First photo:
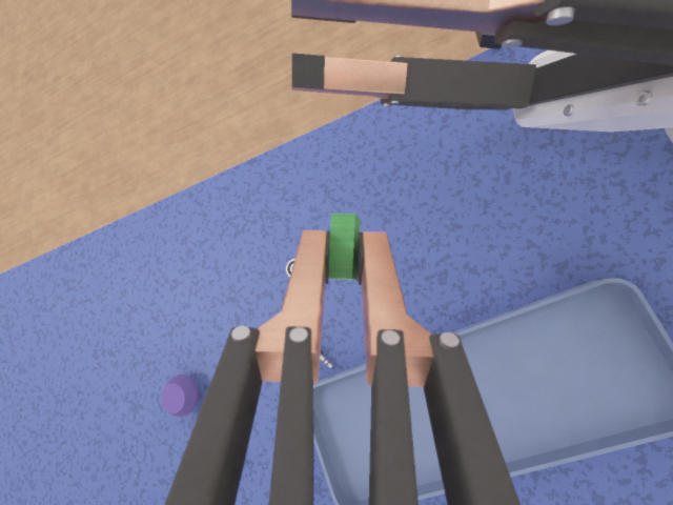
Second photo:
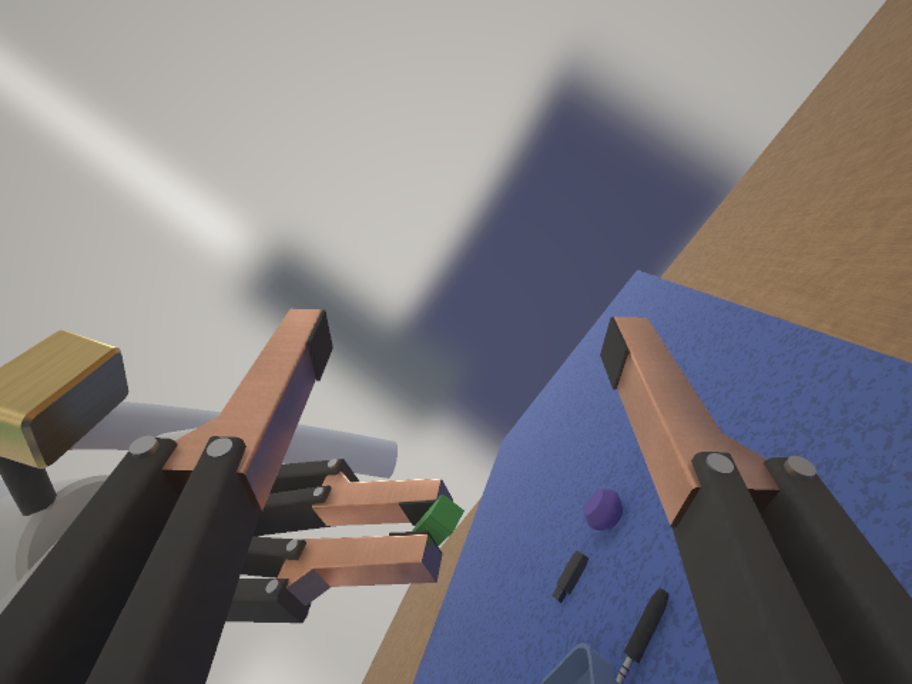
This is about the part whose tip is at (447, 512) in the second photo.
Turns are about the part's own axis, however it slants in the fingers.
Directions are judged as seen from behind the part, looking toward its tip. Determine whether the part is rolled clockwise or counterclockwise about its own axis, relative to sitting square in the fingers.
counterclockwise

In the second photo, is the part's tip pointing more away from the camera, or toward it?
toward

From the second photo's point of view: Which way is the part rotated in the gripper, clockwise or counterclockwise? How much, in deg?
16° clockwise

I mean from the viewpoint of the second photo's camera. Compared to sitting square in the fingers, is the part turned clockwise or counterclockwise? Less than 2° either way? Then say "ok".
clockwise

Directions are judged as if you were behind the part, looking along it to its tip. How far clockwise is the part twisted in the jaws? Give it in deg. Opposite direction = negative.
-16
